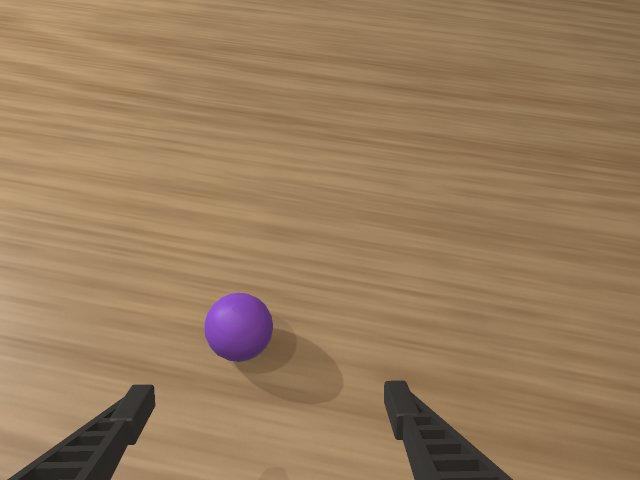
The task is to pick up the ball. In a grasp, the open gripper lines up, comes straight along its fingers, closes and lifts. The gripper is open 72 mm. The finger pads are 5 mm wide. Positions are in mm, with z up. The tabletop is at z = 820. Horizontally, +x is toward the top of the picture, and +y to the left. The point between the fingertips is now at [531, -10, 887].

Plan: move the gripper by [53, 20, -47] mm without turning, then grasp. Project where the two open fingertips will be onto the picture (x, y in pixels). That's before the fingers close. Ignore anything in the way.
[155, 321] and [317, 320]

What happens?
It's held firmly, and lifts cleanly.

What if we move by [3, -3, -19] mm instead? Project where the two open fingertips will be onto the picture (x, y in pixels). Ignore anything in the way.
[178, 408] and [386, 405]

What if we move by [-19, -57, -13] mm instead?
[337, 474] and [564, 469]
